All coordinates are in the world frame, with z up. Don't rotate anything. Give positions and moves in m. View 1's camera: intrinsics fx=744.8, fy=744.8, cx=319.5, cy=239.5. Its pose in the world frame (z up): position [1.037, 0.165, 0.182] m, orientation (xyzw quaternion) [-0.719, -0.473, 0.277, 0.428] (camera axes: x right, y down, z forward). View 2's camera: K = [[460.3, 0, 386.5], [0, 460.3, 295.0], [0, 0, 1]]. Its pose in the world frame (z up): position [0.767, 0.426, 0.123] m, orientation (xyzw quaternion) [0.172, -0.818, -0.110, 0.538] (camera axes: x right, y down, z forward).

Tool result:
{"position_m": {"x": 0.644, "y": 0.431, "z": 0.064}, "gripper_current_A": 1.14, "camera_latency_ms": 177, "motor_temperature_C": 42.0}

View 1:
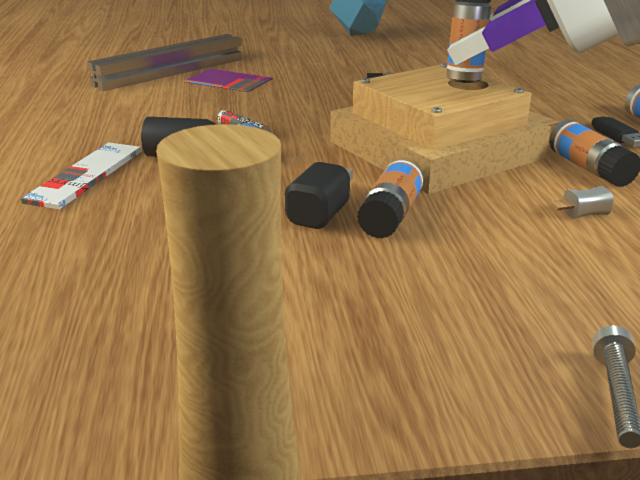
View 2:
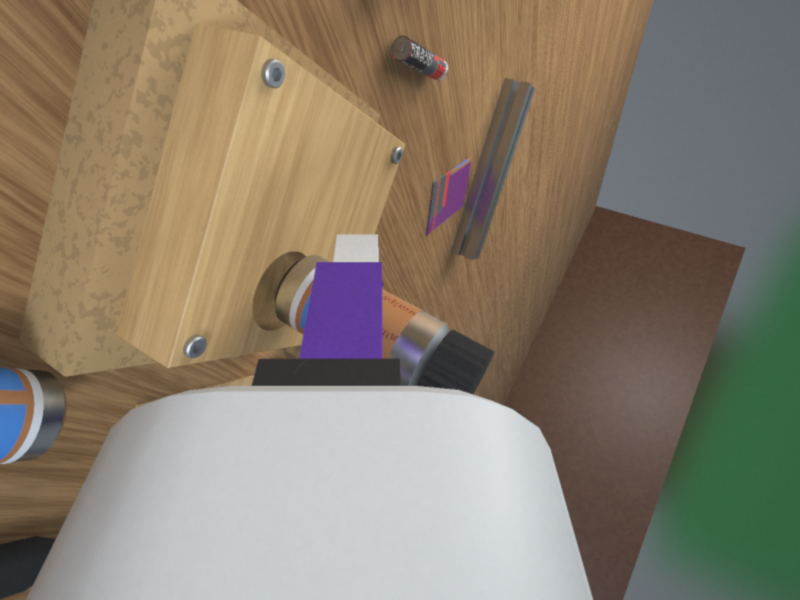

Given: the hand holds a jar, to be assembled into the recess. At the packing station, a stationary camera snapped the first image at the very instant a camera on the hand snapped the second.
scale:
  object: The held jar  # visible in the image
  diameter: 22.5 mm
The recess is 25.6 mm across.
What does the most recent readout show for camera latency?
177 ms
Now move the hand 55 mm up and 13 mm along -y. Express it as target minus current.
{"x": 0.000, "y": -0.013, "z": 0.055}
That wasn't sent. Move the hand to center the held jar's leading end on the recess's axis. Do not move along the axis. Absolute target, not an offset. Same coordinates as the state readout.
{"x": 0.645, "y": 0.434, "z": 0.064}
